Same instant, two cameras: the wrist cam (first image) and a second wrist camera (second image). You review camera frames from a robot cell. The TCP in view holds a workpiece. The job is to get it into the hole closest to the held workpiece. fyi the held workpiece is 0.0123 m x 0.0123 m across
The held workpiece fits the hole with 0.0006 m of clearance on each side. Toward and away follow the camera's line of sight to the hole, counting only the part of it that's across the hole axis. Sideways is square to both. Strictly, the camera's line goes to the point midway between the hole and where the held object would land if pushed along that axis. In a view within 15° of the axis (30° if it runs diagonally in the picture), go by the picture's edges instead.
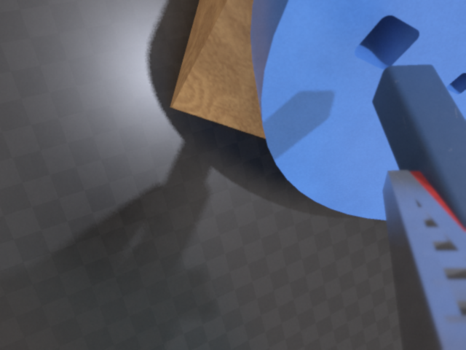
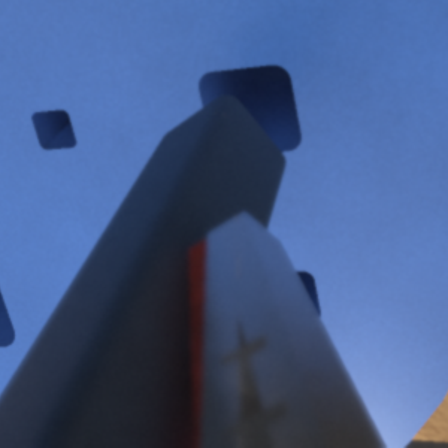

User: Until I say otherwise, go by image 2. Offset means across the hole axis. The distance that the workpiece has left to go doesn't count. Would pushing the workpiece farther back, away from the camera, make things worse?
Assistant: No

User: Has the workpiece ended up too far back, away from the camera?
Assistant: No

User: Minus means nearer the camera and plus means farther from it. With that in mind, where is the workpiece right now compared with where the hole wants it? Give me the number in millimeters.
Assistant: -1.3 mm

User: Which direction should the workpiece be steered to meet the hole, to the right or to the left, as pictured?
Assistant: It should be steered to the right.

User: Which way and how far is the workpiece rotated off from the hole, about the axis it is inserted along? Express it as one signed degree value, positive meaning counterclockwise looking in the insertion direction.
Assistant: +28°
